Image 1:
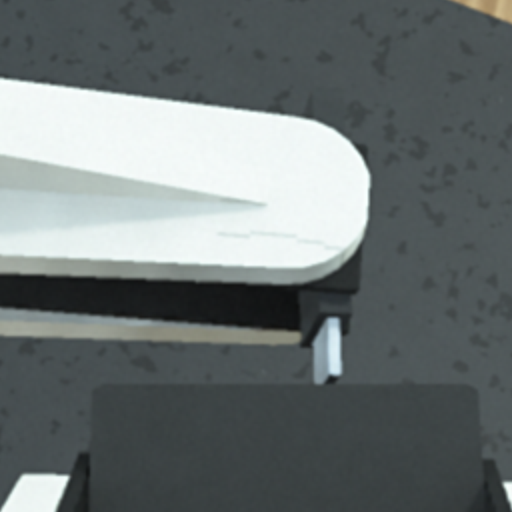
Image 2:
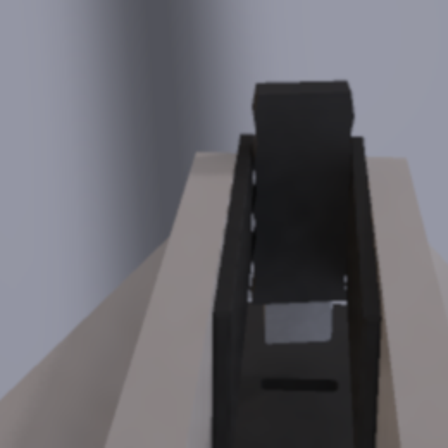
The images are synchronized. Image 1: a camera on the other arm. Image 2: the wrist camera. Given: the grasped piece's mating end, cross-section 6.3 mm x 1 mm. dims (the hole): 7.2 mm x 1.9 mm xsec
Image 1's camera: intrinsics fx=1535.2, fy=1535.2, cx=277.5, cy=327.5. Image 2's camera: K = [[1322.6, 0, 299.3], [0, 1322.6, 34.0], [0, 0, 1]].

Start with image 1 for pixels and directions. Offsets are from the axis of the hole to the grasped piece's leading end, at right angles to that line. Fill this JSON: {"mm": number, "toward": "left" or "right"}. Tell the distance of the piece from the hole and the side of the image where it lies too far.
{"mm": 3.6, "toward": "right"}
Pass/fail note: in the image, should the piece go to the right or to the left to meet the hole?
To the left
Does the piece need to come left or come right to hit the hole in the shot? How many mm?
Left, 3.6 mm
